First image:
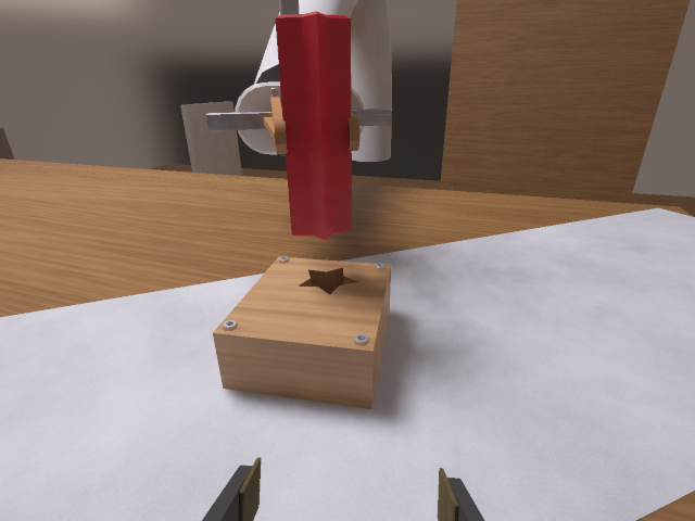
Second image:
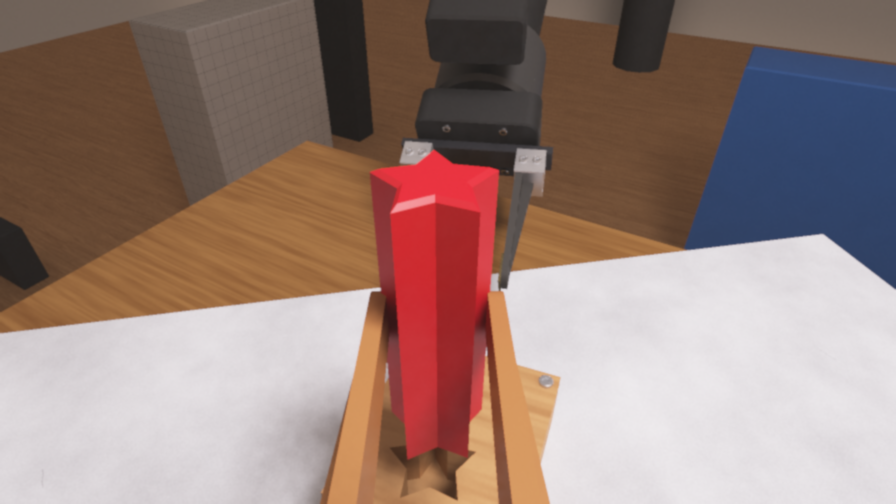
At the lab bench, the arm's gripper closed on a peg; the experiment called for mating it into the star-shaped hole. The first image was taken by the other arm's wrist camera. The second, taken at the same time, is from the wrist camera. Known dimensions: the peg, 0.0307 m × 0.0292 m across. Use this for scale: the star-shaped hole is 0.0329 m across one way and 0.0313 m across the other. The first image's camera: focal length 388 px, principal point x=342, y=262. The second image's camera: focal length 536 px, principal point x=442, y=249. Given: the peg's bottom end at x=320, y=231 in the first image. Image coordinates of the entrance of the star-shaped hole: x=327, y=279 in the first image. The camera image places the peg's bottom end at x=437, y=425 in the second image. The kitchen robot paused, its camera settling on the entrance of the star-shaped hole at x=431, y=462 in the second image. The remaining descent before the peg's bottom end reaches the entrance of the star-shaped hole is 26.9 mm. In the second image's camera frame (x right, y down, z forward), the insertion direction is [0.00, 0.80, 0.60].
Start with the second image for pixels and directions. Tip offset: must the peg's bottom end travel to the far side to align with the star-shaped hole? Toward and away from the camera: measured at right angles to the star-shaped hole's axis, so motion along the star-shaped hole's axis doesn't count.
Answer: yes
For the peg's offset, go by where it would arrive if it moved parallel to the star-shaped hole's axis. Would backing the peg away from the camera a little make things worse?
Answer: No
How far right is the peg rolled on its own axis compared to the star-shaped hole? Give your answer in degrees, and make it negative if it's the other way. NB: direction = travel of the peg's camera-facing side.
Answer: 5
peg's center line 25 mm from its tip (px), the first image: x=318, y=182
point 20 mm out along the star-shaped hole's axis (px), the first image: x=326, y=245
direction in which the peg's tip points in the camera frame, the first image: [0.02, 0.91, 0.42]
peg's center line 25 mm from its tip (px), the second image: x=436, y=376
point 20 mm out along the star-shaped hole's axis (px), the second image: x=430, y=430
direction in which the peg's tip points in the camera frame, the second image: [0.00, 0.80, 0.60]
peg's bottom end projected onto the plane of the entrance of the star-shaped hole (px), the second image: x=437, y=469
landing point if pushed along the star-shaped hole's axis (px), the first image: x=322, y=277
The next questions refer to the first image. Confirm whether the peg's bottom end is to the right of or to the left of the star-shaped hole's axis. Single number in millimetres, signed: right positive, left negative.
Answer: -2.5
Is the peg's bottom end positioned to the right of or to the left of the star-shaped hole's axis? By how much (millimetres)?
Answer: 2.5 mm left
